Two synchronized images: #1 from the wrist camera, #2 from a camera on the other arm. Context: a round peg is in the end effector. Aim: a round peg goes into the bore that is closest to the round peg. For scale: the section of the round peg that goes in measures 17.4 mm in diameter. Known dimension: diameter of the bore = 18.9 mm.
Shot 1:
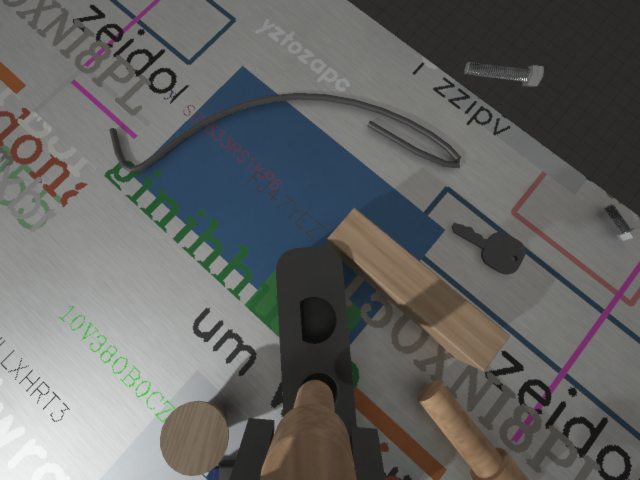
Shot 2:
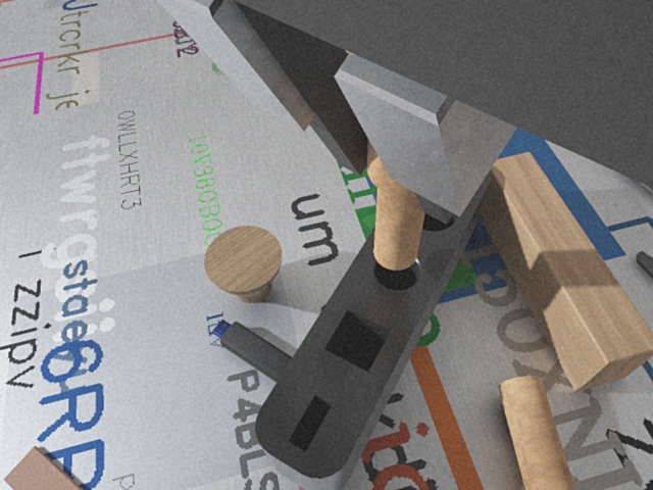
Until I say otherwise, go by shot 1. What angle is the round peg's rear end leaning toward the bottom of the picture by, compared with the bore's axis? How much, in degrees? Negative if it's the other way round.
0
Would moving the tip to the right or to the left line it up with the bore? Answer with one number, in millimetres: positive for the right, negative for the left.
+1.9
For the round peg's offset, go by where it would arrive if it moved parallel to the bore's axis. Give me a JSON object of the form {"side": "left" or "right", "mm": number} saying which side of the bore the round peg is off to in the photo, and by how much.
{"side": "left", "mm": 1.9}
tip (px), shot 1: x=314, y=399
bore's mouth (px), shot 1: x=319, y=392
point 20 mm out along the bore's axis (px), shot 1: x=318, y=404
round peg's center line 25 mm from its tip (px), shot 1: x=313, y=418
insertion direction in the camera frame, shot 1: [0.01, 0.17, 0.99]
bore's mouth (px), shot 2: x=397, y=269
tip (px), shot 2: x=395, y=251
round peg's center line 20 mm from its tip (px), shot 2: x=399, y=222
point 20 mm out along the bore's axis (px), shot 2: x=401, y=243
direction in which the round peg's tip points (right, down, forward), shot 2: [0.05, 0.56, 0.82]
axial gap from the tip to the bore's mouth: 12.3 mm
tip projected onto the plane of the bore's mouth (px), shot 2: x=393, y=267
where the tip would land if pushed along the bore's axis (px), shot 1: x=315, y=392
